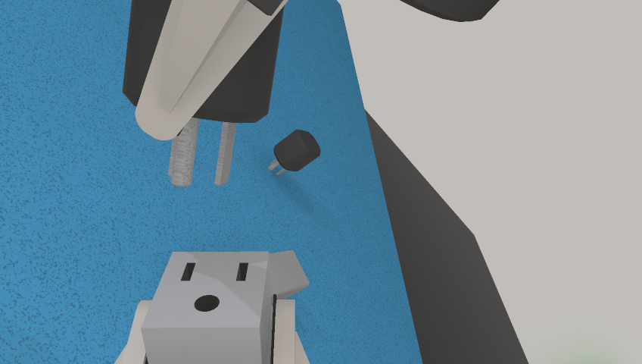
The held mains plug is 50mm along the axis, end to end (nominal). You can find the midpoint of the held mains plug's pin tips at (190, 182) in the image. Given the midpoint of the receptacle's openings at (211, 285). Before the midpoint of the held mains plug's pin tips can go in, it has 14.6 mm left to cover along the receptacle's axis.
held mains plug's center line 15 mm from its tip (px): (198, 123)
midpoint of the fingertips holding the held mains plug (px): (198, 76)
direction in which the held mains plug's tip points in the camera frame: [-0.17, 0.97, 0.16]
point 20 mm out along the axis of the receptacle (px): (202, 209)
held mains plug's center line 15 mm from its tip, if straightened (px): (183, 126)
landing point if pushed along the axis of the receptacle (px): (196, 231)
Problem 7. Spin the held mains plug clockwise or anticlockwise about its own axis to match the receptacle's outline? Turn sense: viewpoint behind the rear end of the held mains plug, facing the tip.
anticlockwise
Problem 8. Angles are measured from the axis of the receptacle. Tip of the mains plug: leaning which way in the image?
Left
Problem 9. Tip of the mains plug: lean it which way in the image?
Right
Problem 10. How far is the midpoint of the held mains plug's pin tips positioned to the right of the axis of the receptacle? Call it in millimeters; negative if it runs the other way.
-1.9
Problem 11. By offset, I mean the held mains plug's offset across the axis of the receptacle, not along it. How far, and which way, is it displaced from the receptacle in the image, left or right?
1.9 mm left
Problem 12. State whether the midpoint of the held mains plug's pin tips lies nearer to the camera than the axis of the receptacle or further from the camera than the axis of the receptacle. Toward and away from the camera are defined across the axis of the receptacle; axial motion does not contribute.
further
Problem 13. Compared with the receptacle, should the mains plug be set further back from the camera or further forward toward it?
Further forward
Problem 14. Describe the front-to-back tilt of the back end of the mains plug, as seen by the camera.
Leaning away from the camera
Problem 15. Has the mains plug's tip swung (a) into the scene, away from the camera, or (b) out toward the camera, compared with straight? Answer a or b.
b
